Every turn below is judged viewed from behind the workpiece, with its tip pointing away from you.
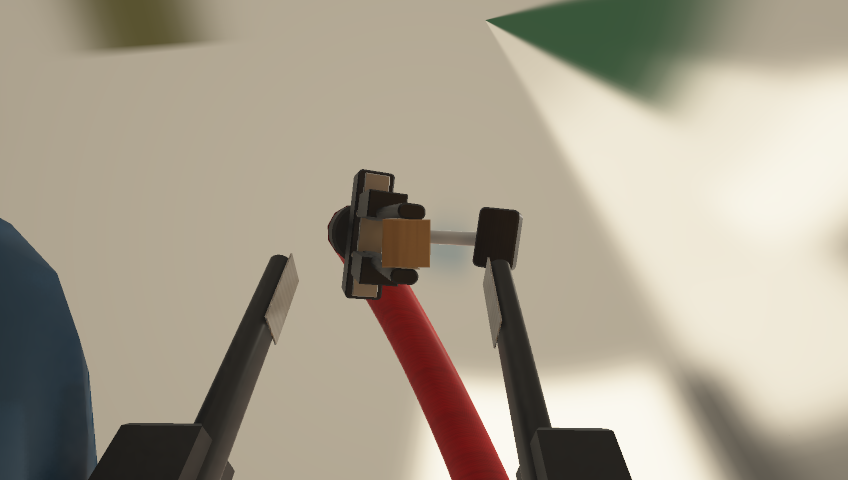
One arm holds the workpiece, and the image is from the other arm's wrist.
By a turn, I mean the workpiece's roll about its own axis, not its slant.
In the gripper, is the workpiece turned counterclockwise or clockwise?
clockwise
